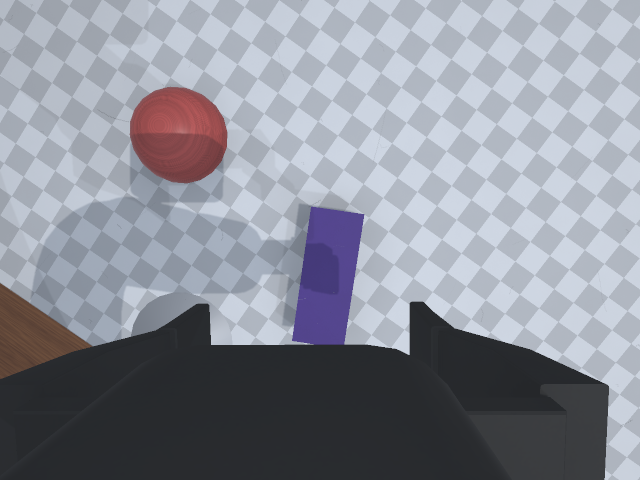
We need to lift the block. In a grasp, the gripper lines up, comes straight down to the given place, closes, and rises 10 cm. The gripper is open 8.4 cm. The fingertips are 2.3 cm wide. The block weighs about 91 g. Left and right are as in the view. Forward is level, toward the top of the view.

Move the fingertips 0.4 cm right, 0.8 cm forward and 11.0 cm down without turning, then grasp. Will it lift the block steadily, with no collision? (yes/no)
yes

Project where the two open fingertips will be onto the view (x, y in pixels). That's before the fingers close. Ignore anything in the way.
(267, 270) and (381, 269)

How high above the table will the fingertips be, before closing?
1.2 cm

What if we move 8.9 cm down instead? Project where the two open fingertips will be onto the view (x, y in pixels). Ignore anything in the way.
(256, 287) and (379, 286)

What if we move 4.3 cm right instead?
(311, 334) and (513, 332)

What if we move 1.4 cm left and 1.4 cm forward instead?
(177, 299) and (375, 298)

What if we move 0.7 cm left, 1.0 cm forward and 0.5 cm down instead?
(198, 307) and (390, 305)

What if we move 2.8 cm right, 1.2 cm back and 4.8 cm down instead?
(289, 325) and (439, 324)

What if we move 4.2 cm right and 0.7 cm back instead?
(308, 350) and (510, 349)

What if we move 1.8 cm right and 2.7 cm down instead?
(265, 314) and (433, 313)

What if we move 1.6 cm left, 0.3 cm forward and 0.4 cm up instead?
(168, 329) and (371, 327)
